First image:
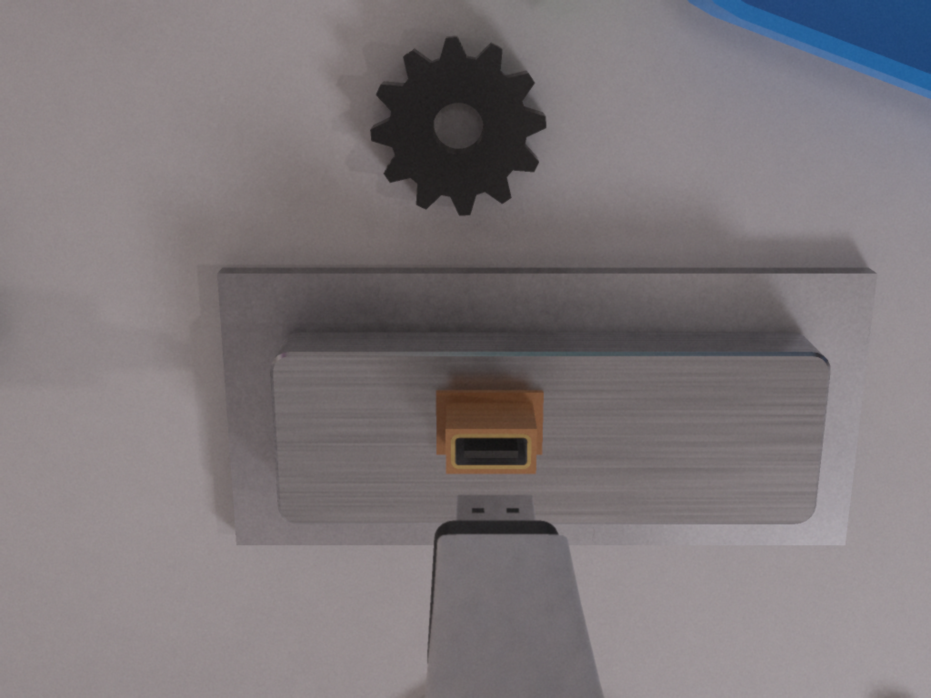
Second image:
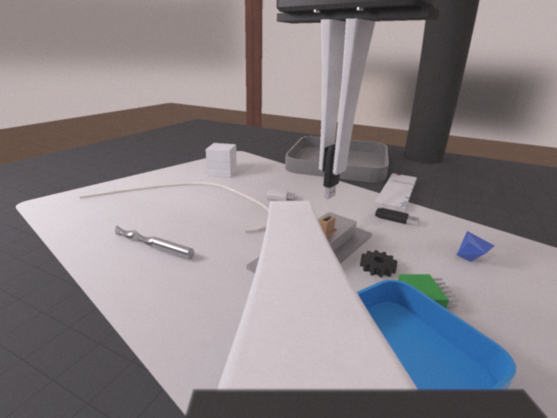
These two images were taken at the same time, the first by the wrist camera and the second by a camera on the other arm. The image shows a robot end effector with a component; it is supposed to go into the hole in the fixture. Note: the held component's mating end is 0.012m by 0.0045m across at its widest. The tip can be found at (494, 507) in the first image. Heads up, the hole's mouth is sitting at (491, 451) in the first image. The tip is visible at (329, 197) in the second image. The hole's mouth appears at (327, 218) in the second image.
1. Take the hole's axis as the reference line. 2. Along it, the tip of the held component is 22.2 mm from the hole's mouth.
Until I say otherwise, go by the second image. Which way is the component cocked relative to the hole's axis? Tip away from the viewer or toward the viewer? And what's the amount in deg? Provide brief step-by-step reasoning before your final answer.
If it were straight, the component would be seen about 67° from end-on
It's seen about 67° from end-on
Its rear end leans 67 - 67 = 0°
Answer: 0°

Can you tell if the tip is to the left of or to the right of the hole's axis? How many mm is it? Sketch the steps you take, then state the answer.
Tip at (329, 197), hole at (327, 218)
Gap along the axis ≈ 22.2 mm
Pushed straight in, it lands at (327, 218)
Its miss has a component of 0.0 px to the left
Scale that way ≈ 1.07 px/mm
Offset = 0.0 / 1.07 = 0.0 mm
Answer: 0.0 mm

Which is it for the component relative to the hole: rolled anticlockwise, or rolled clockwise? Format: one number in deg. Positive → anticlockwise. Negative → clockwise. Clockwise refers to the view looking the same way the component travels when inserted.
0

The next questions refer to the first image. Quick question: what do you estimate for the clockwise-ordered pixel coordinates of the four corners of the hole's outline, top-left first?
(454, 437), (527, 437), (527, 465), (454, 465)

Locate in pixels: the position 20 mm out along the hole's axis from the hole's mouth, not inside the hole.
(493, 501)

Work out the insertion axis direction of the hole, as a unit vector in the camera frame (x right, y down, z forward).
[0.00, -0.31, 0.95]

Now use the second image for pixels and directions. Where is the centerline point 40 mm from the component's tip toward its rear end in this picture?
(334, 154)

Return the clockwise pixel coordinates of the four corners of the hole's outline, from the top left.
(321, 220), (328, 215), (333, 217), (326, 221)

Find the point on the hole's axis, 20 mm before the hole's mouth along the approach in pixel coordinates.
(329, 199)

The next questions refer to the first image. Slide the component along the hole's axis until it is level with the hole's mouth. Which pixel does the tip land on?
(491, 451)
